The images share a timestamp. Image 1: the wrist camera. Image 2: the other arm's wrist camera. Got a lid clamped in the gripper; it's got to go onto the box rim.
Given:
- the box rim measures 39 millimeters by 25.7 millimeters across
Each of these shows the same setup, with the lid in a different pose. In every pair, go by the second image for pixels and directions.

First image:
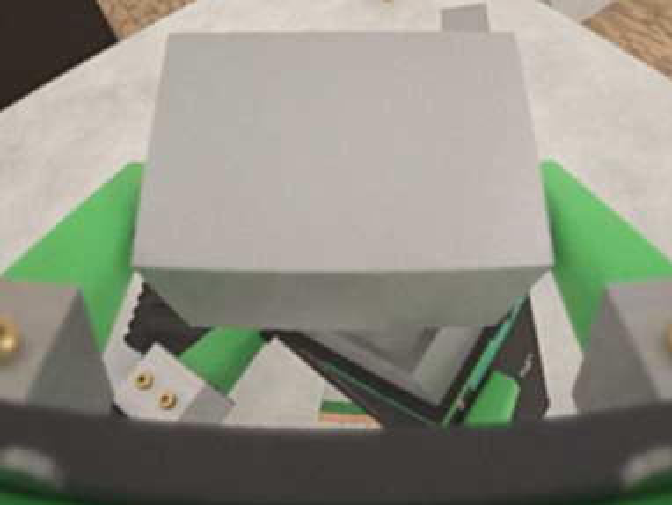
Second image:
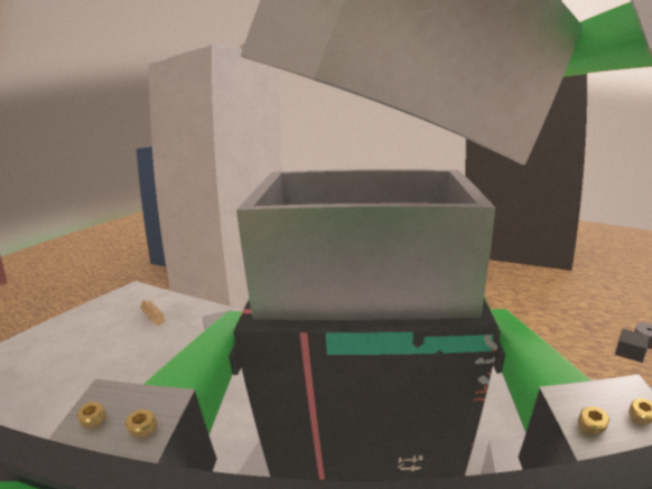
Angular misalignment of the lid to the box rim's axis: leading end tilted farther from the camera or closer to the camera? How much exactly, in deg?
Closer, 2.3 deg

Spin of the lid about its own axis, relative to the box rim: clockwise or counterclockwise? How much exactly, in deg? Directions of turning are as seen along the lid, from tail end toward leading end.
Counterclockwise, 33.3 deg

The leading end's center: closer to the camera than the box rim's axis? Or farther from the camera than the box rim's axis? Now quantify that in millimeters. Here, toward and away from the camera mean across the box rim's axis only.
Closer, 0.9 mm

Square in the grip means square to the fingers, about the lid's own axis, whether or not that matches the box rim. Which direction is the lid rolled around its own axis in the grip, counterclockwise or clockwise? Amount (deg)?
0.0 deg

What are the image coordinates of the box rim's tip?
(365, 184)

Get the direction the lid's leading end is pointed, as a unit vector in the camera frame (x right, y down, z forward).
[-0.35, 0.85, 0.39]

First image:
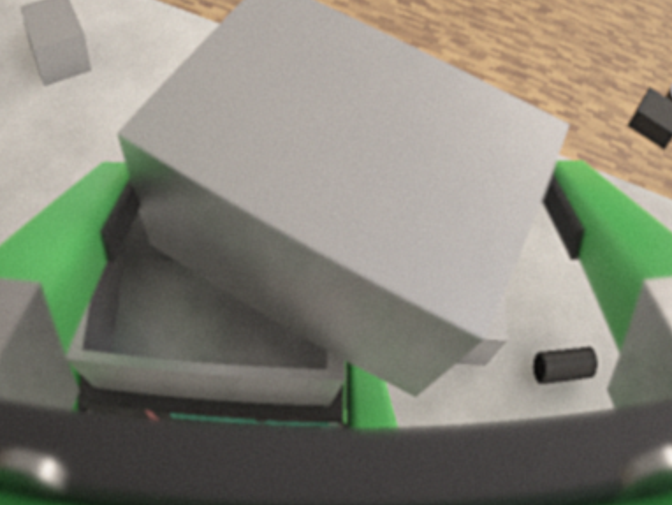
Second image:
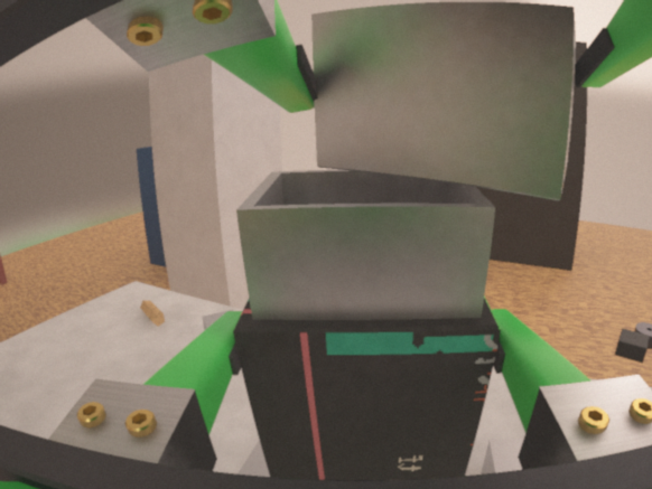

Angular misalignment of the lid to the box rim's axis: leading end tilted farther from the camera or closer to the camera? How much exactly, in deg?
0.0 deg

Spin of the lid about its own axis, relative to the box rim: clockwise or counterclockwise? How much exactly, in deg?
Clockwise, 28.9 deg

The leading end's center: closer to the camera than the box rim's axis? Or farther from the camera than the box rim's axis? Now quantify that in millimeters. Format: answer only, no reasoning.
Farther, 9.7 mm

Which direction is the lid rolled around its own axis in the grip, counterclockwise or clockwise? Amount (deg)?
Clockwise, 28.6 deg

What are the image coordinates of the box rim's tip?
(365, 184)

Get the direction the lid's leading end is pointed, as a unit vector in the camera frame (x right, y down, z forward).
[0.02, 0.90, 0.44]

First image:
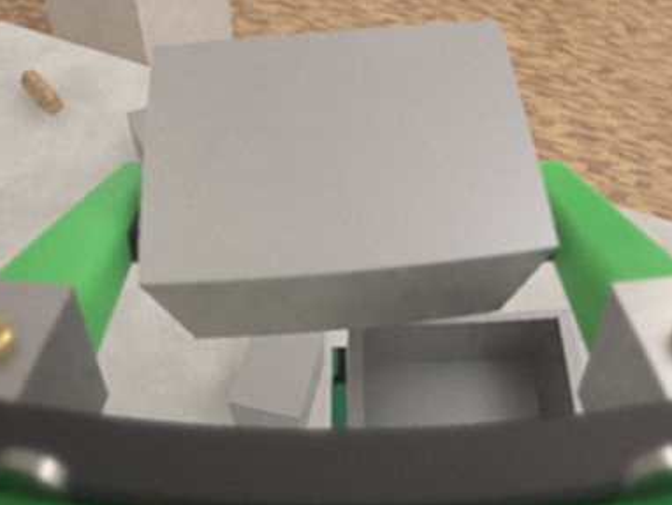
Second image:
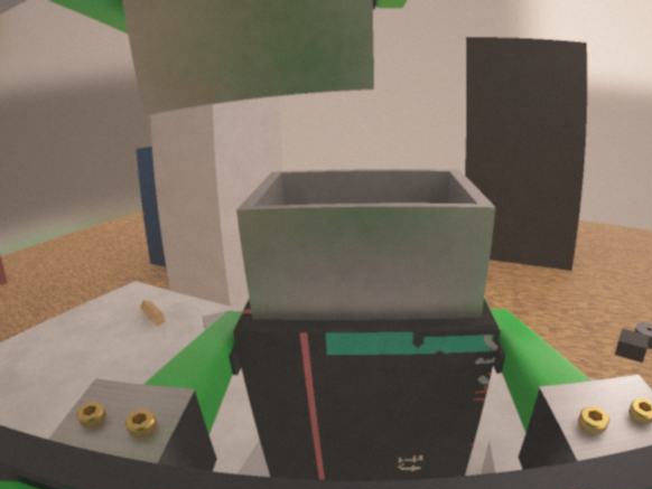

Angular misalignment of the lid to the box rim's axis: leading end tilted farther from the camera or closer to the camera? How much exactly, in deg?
Farther, 12.1 deg

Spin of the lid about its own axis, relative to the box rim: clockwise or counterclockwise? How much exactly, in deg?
Counterclockwise, 5.2 deg

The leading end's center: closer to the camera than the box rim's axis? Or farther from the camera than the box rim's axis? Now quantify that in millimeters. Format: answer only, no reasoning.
Farther, 20.6 mm

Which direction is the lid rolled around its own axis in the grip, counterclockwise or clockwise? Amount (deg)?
Counterclockwise, 5.2 deg

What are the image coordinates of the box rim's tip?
(365, 184)

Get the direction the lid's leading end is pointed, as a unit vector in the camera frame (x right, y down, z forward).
[0.03, 0.78, 0.62]

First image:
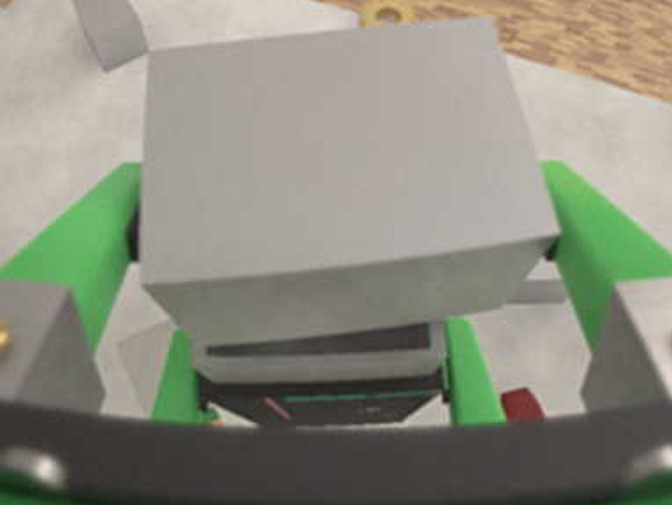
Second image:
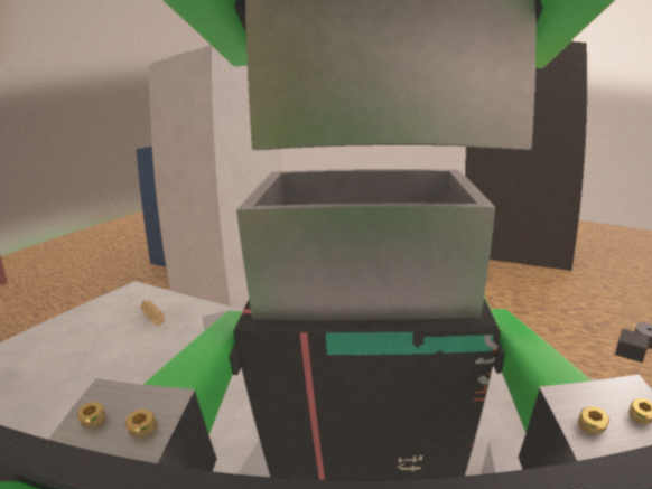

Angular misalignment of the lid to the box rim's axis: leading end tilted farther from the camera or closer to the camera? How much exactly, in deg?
Closer, 2.0 deg

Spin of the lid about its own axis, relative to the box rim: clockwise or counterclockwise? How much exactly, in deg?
Counterclockwise, 4.6 deg

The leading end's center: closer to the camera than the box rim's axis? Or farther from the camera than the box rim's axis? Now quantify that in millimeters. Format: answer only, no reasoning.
Farther, 5.3 mm

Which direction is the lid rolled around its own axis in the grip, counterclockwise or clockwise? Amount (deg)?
Counterclockwise, 7.1 deg

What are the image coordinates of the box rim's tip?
(365, 184)

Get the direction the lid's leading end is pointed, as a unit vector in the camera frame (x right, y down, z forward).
[0.01, 0.91, 0.41]

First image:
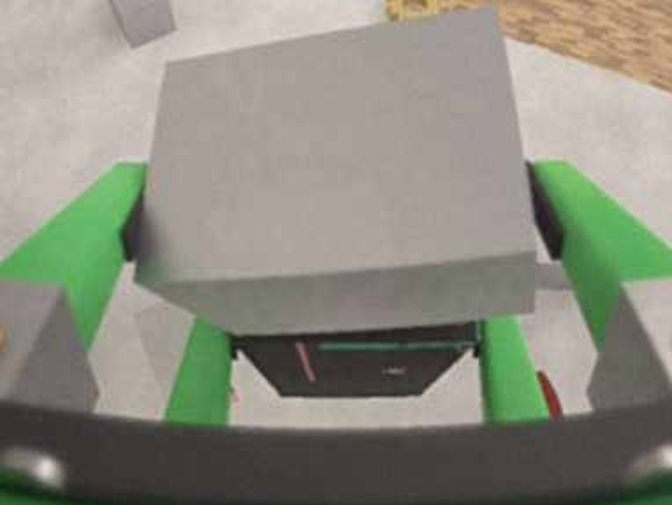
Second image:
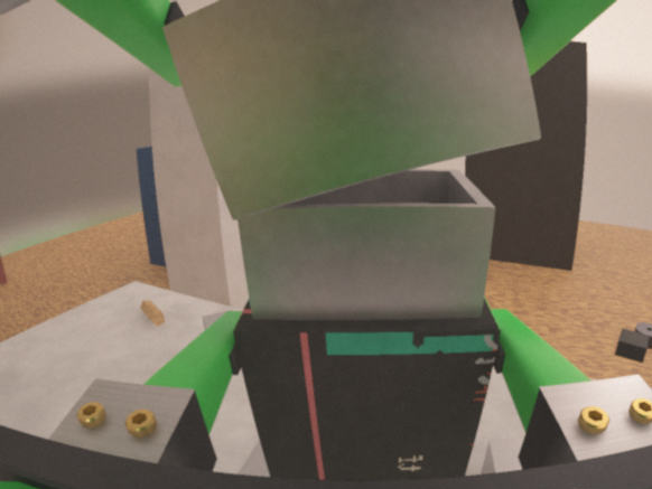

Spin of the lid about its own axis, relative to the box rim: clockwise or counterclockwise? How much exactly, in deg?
0.0 deg

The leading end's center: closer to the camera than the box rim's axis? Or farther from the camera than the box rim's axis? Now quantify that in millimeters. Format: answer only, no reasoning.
Closer, 3.4 mm

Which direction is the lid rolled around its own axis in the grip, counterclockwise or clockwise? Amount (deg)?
0.0 deg

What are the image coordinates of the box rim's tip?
(365, 184)

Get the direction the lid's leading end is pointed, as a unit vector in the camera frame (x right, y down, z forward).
[0.28, 0.86, 0.42]

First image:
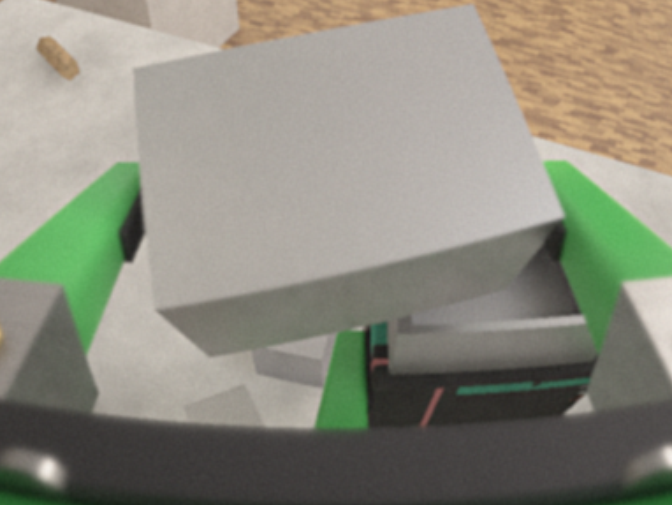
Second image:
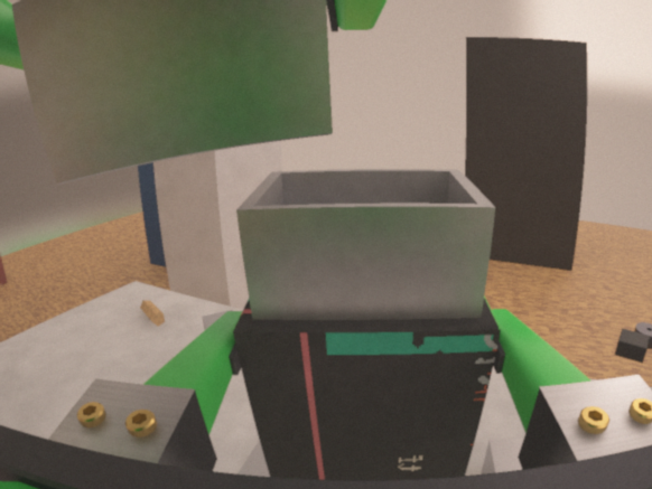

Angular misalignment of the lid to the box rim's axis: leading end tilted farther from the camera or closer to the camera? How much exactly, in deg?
Farther, 10.8 deg

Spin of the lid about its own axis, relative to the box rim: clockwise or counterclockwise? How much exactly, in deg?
Counterclockwise, 13.0 deg

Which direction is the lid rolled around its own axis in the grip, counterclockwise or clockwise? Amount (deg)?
Counterclockwise, 13.0 deg

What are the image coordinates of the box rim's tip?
(365, 184)

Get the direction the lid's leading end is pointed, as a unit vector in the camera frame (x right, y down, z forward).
[0.02, 0.79, 0.61]
